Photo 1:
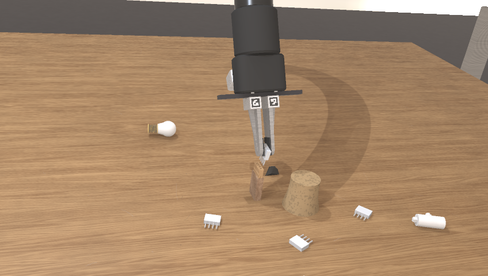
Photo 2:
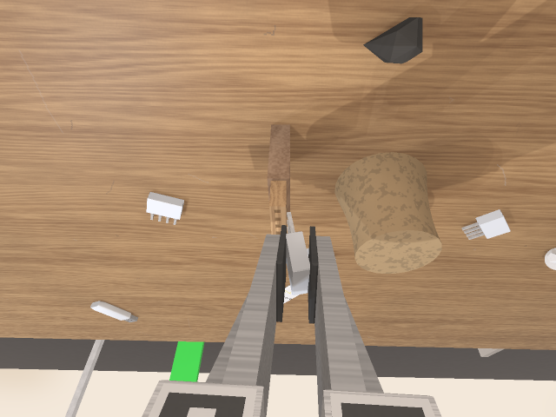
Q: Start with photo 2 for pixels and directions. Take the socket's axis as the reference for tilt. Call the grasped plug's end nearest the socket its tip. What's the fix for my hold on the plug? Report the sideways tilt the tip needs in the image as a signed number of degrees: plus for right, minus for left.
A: 10°

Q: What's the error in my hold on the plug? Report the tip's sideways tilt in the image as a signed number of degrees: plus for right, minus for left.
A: -10°

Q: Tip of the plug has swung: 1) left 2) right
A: 1

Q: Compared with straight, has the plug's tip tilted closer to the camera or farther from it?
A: Closer to the camera.

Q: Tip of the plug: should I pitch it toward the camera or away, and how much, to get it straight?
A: Away, 3°

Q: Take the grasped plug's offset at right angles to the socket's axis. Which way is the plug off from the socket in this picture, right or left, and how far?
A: Right, 4.3 mm

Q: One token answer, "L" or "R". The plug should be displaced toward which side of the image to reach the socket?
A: L

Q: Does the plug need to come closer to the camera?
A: No.

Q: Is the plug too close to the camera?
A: Yes.

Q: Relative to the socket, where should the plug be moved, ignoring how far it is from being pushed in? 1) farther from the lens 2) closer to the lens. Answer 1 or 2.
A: 1
